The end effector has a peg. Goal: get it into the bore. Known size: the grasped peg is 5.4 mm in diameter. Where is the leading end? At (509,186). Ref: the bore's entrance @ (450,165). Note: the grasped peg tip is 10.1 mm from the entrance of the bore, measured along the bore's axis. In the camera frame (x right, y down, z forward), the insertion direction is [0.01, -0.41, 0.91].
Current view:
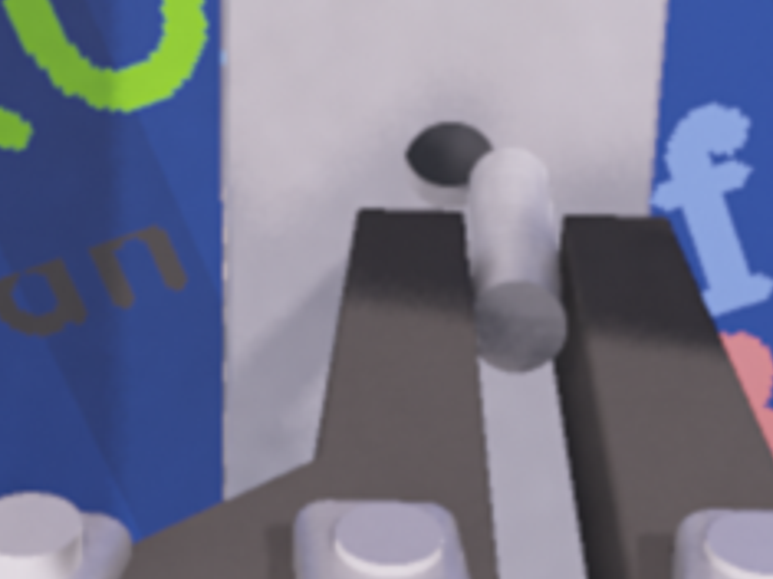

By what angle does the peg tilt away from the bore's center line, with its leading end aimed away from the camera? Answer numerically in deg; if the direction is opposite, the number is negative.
7

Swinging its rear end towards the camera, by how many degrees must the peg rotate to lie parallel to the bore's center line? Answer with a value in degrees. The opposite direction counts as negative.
-7

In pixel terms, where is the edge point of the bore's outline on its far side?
(454,208)

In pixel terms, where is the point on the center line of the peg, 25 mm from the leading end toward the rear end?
(515,308)

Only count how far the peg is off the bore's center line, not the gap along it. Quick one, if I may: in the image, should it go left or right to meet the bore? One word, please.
left

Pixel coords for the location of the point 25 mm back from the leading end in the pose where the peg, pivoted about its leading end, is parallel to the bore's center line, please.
(530,359)

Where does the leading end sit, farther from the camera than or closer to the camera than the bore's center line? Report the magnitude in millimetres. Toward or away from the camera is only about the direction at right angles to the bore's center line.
closer, 2.2 mm

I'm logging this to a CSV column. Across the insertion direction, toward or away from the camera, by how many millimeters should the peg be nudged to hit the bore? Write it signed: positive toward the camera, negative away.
-2.2

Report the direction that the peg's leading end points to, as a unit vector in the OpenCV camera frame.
[0.04, -0.29, 0.96]

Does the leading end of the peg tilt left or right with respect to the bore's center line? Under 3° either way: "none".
none

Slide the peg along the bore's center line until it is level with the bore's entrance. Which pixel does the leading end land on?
(503,131)

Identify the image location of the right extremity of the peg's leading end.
(549,183)

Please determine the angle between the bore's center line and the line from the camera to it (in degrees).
22°
